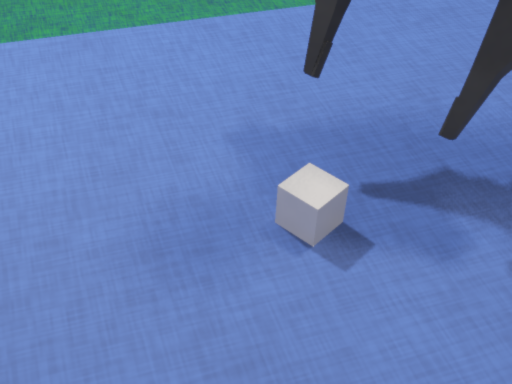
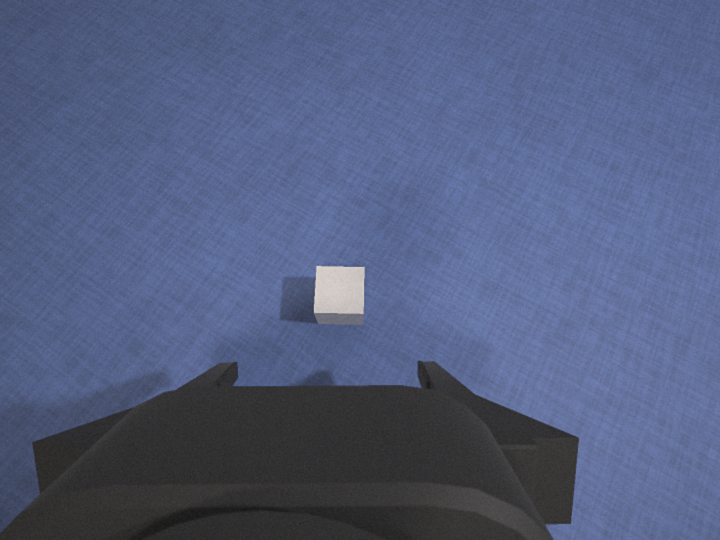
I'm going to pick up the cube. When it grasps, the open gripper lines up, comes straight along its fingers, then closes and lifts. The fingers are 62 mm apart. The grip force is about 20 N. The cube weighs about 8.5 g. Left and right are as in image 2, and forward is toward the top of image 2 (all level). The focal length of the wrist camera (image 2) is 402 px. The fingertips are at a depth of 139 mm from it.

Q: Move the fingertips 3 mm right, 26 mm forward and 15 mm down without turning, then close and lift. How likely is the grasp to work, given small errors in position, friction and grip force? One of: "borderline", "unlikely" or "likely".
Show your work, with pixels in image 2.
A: Open fingertips: [263, 309] and [416, 308]
Their height above the table: 29 mm
Way in: clear.
Between the pads: nothing. They close 8 mm short of it.
Answer: unlikely

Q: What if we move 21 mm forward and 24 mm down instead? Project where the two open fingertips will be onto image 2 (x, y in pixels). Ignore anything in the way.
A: [258, 324] and [406, 323]

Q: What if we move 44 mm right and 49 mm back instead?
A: [367, 535] and [570, 533]

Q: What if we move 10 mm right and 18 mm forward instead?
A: [270, 319] and [441, 318]

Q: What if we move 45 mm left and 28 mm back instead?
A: [89, 457] and [283, 456]
